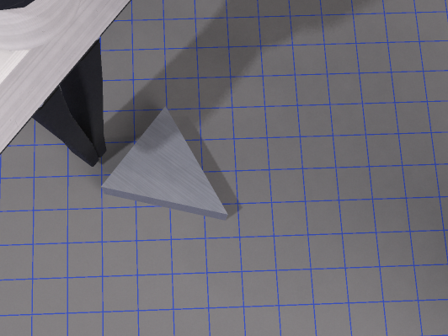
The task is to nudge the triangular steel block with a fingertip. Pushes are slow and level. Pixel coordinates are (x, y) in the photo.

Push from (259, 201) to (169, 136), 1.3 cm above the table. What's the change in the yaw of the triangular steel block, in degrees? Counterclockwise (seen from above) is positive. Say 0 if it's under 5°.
15
